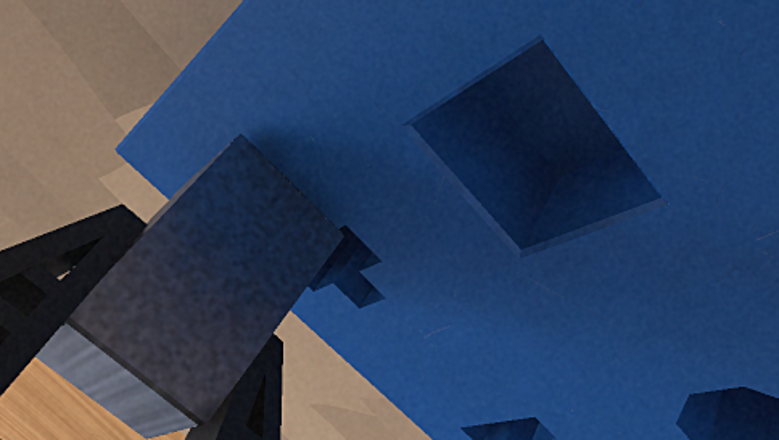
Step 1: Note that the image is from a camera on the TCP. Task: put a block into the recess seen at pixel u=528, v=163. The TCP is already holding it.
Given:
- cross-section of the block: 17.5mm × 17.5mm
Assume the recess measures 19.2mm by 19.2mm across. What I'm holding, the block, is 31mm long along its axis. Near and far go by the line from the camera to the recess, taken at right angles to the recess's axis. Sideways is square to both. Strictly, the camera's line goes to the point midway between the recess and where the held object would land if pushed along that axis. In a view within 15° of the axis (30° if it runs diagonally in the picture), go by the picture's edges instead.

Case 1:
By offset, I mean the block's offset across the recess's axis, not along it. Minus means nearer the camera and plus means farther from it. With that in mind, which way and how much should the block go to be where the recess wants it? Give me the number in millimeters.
-34 mm

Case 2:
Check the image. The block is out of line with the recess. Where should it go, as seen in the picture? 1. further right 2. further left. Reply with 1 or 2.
1
